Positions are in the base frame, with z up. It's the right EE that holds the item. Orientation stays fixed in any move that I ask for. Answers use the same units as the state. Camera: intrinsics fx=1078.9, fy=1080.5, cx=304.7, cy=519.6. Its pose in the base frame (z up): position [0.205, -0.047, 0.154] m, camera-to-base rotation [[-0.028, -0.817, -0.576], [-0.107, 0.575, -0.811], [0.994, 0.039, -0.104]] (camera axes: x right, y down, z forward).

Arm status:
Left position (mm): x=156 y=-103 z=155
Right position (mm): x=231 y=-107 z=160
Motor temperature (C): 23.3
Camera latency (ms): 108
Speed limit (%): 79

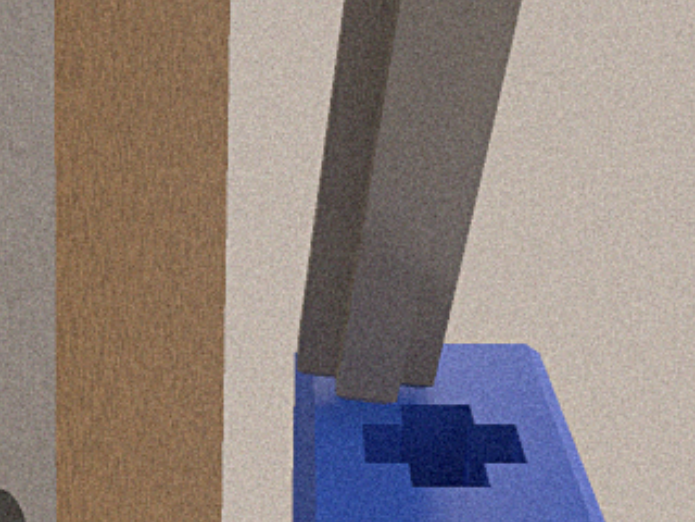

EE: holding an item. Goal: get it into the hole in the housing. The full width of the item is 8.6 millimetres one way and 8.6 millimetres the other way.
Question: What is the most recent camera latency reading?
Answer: 108 ms
